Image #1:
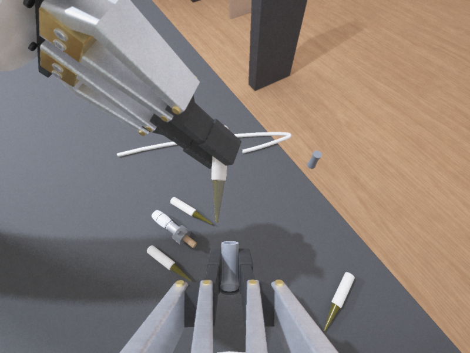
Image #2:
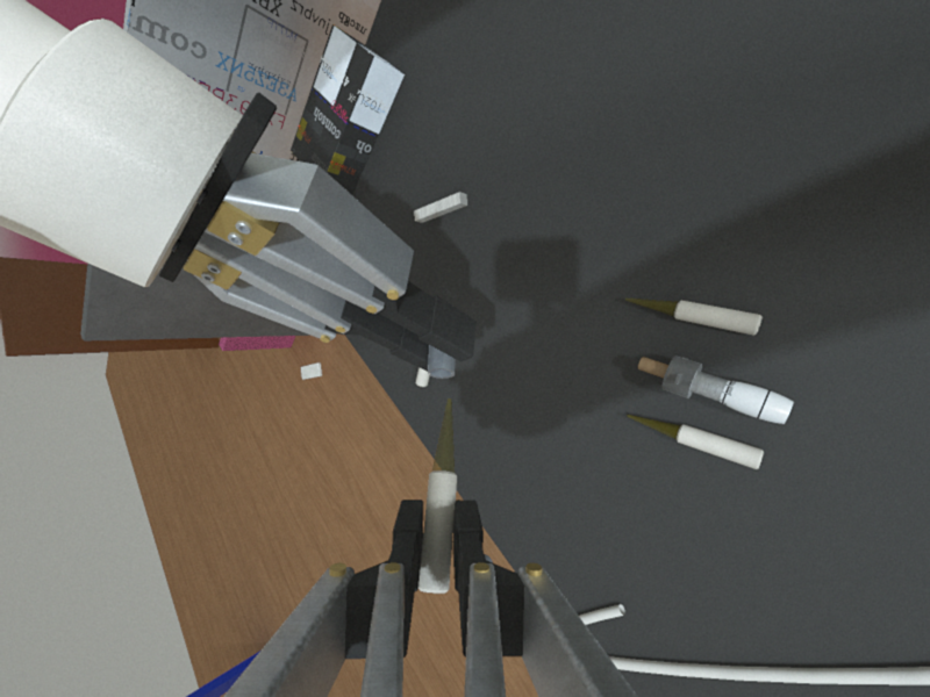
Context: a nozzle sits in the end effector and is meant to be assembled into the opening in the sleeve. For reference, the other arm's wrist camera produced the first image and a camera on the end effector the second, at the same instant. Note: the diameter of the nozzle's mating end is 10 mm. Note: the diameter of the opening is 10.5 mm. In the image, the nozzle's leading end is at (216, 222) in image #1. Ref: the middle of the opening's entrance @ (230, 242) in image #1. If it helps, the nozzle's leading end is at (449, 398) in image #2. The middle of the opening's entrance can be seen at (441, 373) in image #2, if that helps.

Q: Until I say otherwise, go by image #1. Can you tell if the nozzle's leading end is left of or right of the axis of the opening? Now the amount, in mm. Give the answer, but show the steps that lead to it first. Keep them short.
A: Tip at (216, 222), opening at (230, 242)
Gap along the axis ≈ 16.8 mm
Pushed straight in, it lands at (216, 243)
Its miss has a component of 13.6 px left
Scale that way ≈ 1.24 px/mm
Offset = 13.6 / 1.24 = 11.0 mm
So: 11.0 mm left
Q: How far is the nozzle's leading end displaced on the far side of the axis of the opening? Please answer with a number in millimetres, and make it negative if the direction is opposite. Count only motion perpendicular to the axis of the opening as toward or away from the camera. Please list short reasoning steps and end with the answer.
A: Image #1: tip at (216, 222), opening at (230, 242)
Image #2: tip at (449, 398), opening at (441, 373)
Let g be the gap along the axis, d the offset away from image #1's camera, and s the offset to the right in image #1
s ≈ -11.0 mm
In image #1 it looks 15.7 mm out along the axis: 0.98 g + 0.21 d + 0.01 s = 15.7
In image #2 it looks 4.5 mm across the axis (right is positive): 0.78 d - 0.63 s = 4.5
Solving: g = 16.8 mm, d = -3.1 mm
So: -3.1
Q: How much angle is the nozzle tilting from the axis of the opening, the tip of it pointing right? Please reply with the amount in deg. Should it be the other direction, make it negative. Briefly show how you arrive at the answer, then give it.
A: Tip at (216, 222)
30 mm back along its center line: (218, 185)
If it were straight, that would be at (217, 185)
The difference has a component of 1.2 px right
At about 1.23 px/mm, that's 1.2 / 1.23 = 1.0 mm
Its back end leans asin(1.0 / 30) = 2° that way, so its tip points left
So: -2
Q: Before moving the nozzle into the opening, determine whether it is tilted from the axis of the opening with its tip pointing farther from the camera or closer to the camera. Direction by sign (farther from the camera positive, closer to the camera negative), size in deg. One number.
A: 2
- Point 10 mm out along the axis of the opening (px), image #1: (230, 230)
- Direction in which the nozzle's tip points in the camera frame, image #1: [-0.04, 1.00, -0.06]
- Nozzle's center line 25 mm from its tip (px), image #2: (445, 452)
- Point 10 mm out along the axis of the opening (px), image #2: (440, 392)
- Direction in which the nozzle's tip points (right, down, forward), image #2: [0.06, -0.90, 0.43]
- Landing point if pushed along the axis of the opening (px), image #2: (450, 365)
